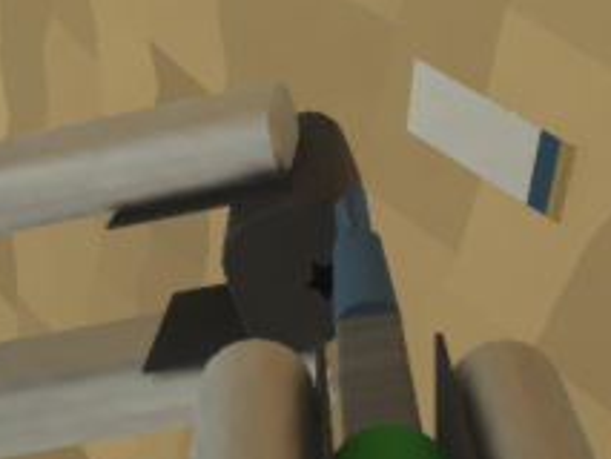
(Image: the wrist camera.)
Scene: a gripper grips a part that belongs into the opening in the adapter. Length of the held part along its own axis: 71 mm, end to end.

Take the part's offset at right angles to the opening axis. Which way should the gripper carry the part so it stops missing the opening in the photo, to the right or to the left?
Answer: It should carry it to the left.
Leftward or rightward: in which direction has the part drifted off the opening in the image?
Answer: Rightward
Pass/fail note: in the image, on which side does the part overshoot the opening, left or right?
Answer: Right
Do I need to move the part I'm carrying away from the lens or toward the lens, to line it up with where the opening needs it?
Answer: I need to move it away from the lens.
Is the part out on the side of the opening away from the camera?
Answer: No
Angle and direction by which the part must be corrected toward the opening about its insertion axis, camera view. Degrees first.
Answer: 12.7° counterclockwise
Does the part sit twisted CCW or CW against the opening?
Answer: It sits twisted 12.7° CW.
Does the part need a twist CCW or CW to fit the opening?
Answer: It needs a 12.7° twist CCW.
